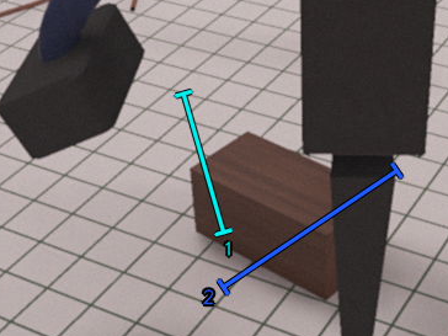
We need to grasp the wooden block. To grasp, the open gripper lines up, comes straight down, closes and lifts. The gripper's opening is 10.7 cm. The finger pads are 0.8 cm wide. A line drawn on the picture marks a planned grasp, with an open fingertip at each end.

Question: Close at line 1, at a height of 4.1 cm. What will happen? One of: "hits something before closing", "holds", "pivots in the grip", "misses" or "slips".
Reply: misses
